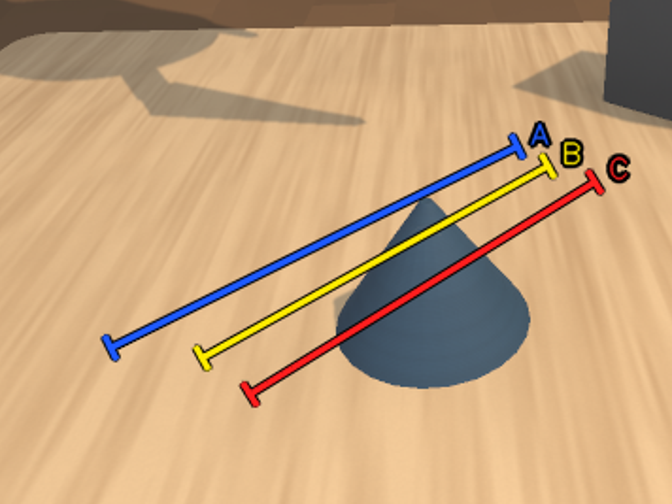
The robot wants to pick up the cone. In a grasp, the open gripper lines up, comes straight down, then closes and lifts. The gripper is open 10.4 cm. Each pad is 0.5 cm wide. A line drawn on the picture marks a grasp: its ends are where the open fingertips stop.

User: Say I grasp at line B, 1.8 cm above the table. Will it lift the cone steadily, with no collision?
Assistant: No.
